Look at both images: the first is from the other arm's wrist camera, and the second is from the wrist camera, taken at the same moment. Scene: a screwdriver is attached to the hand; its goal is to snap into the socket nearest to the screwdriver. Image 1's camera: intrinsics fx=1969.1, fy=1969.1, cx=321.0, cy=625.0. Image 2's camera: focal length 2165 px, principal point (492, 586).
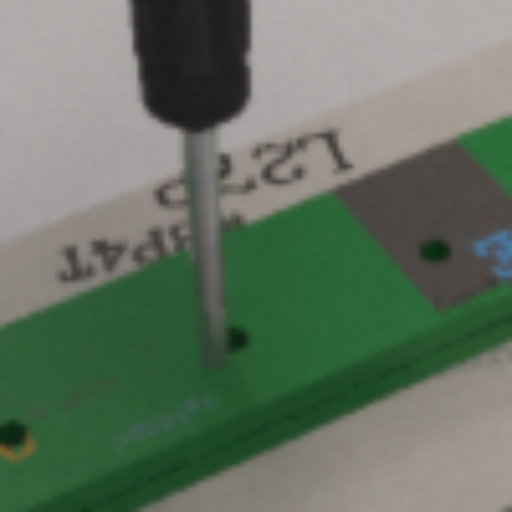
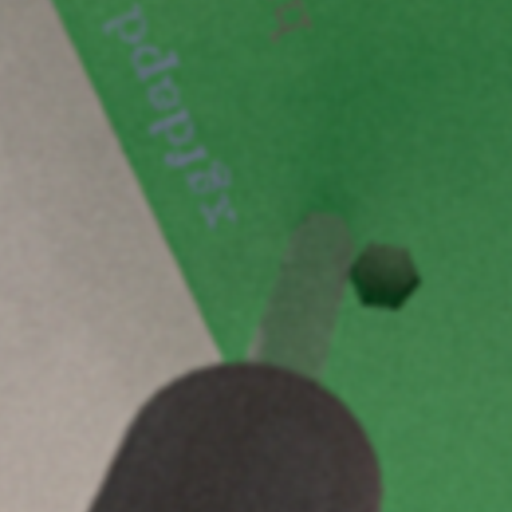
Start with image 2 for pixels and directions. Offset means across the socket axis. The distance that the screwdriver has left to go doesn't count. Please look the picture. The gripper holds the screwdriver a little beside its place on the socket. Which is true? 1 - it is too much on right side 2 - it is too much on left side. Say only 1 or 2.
2

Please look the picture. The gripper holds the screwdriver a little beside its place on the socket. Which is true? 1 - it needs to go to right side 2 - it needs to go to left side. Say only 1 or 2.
1

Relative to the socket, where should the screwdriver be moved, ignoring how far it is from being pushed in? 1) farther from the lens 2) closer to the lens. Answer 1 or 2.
1
